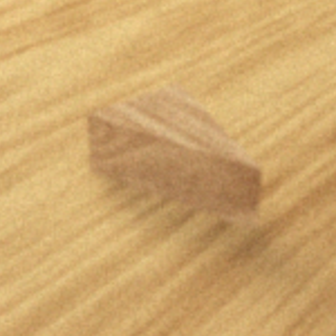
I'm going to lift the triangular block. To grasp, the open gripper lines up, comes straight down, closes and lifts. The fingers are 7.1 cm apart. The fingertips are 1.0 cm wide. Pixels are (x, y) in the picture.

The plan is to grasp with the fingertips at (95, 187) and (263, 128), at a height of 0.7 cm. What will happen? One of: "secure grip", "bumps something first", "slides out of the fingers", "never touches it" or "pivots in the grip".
secure grip
